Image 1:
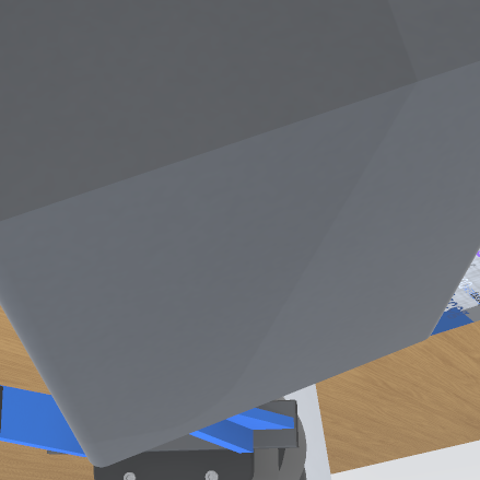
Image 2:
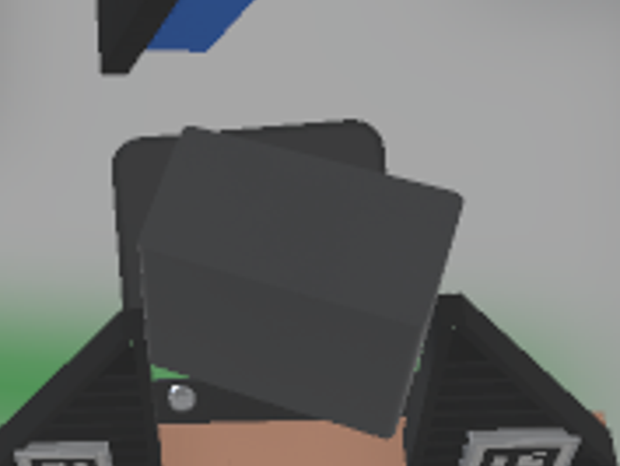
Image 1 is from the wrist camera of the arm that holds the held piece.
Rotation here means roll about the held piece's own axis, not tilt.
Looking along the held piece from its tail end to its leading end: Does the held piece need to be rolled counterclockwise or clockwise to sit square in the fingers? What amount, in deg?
22° clockwise
